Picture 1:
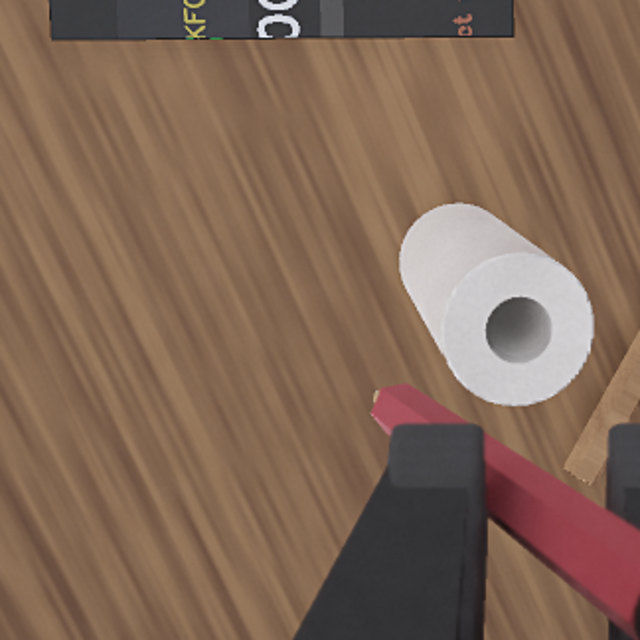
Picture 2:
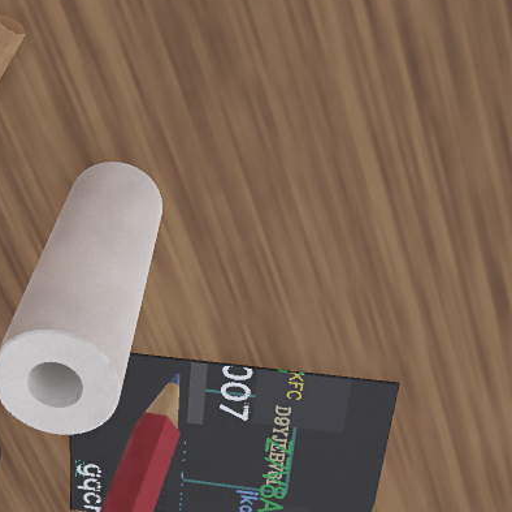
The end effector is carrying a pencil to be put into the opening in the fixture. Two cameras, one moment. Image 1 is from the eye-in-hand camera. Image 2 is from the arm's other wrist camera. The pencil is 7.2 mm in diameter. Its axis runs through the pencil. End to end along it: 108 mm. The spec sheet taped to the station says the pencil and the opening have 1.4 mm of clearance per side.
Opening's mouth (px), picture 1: (519, 330)
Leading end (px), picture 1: (376, 393)
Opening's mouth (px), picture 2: (54, 385)
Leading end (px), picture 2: (177, 375)
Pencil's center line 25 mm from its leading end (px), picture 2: (133, 491)
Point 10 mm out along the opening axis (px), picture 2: (41, 424)
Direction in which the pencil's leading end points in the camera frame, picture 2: [0.32, -0.50, 0.81]
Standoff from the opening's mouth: 2.8 mm
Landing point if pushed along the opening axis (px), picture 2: (179, 364)
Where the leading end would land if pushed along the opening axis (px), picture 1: (374, 388)
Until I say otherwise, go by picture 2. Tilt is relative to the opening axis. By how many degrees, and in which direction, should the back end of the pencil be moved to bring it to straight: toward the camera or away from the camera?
5.5°, toward the camera
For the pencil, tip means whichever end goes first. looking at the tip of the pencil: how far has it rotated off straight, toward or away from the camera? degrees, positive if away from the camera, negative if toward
-5.5°
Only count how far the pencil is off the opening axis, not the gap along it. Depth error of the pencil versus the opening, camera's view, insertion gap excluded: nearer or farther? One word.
nearer
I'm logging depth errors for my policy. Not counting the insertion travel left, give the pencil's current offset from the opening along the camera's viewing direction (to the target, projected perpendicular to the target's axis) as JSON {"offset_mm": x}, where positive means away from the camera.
{"offset_mm": -11.0}
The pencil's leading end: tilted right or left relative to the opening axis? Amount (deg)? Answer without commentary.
Right, 8.1°
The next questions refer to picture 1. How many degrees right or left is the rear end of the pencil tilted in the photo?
8.9° right.
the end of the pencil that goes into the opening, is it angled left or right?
left
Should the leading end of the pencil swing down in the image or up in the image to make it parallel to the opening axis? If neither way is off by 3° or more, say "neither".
Up
